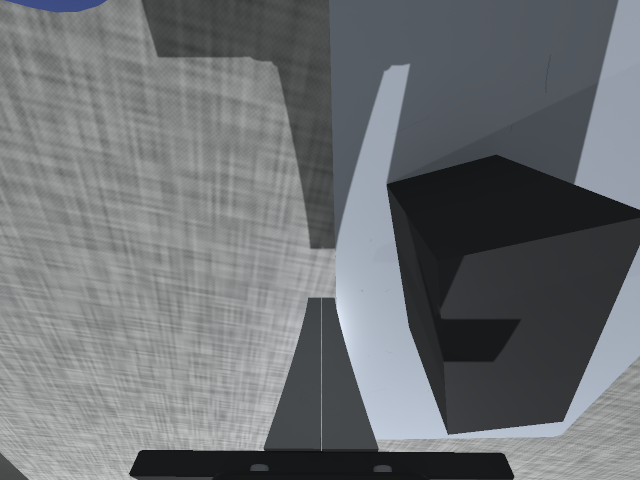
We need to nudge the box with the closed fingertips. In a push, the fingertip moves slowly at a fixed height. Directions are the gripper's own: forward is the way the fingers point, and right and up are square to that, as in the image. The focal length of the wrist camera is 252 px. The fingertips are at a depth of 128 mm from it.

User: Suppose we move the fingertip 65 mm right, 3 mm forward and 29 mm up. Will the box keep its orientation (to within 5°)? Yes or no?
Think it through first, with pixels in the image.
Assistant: The push goes from [321, 301] to [467, 254].
In the image, it goes mostly right.
The center of mass is at [471, 298]. Projected to the push's height, it's at [458, 279].
The push's line passes above the center of mass.
Pushing right, above the center of mass, turns it clockwise.
Answer: No

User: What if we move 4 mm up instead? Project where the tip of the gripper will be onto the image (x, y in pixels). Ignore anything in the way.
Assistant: [321, 296]

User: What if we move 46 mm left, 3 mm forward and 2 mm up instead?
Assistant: [230, 293]
